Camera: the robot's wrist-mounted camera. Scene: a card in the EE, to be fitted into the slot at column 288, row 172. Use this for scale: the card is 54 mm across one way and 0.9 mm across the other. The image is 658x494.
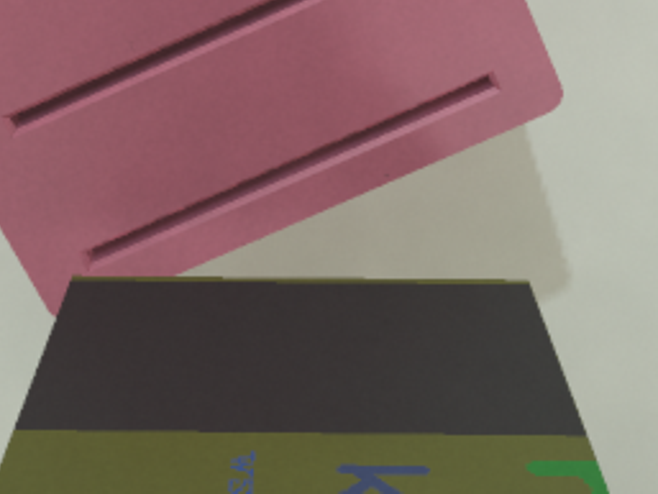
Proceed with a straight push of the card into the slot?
No. Swing the card's back end 3 degrees right and 5 degrees away from the camera, pivoting on its tip. Roll it 25 degrees counterclockwise, as seen from its back end. Shift the card 0.010 m towards the camera. Then push it straight in.
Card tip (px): [299, 280]
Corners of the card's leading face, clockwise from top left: [84, 274], [516, 278], [516, 285], [84, 282]
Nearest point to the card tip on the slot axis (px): [292, 207]
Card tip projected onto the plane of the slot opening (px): [295, 242]
